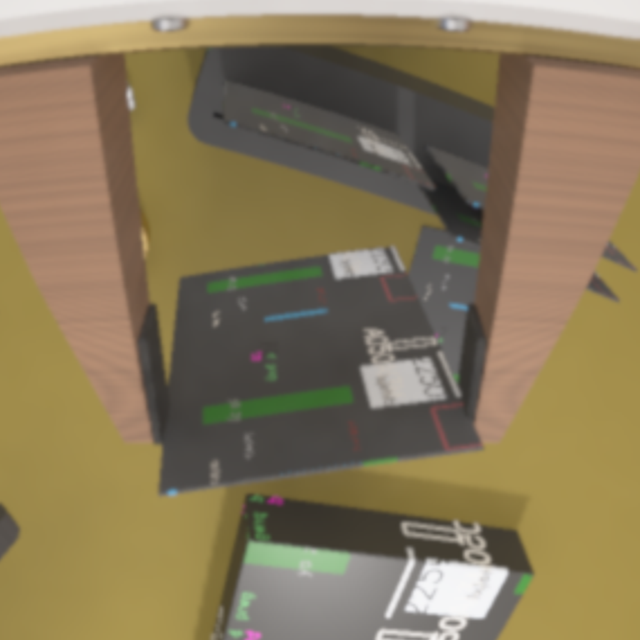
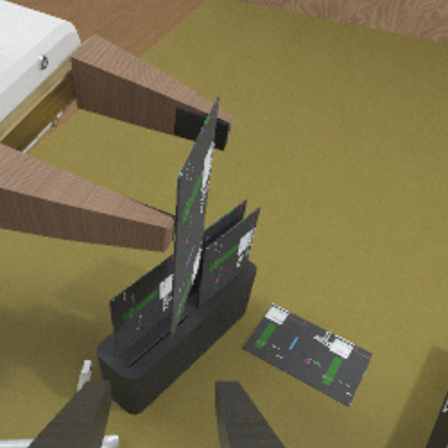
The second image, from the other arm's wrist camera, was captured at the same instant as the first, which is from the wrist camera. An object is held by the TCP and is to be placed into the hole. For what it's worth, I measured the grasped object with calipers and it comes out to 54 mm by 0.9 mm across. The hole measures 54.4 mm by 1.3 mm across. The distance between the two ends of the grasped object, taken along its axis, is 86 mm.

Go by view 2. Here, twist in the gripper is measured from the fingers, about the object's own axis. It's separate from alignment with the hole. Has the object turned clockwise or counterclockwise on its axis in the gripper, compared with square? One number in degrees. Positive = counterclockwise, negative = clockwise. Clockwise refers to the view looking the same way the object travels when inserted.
6
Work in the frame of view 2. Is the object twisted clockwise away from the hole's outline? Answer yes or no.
No
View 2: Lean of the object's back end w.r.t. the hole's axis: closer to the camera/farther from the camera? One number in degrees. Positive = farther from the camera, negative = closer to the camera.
0
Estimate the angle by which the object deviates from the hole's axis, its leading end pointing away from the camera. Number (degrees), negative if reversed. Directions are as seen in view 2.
0
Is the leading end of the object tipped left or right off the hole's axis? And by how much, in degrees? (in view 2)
0°
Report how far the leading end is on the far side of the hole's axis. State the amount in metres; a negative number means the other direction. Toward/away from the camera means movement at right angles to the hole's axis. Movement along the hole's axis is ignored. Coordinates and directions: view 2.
-0.0133
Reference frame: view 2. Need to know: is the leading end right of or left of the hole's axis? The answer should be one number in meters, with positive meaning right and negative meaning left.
0.0131
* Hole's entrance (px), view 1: [301, 139]
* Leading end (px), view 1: [287, 261]
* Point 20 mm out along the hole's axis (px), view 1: [307, 157]
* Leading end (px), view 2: [185, 300]
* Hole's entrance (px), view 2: [160, 339]
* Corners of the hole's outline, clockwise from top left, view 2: [129, 365], [186, 315], [188, 316], [130, 366]
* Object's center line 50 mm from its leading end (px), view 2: [192, 219]
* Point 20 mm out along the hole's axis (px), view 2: [160, 320]
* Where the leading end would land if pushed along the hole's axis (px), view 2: [180, 358]
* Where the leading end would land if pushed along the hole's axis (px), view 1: [276, 192]
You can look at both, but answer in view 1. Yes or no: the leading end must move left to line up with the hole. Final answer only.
No
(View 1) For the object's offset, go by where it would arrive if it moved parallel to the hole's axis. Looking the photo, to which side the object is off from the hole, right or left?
Left
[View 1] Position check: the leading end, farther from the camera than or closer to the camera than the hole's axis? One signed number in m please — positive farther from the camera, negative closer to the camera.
0.0151
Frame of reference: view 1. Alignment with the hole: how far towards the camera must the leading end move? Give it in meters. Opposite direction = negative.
0.0151
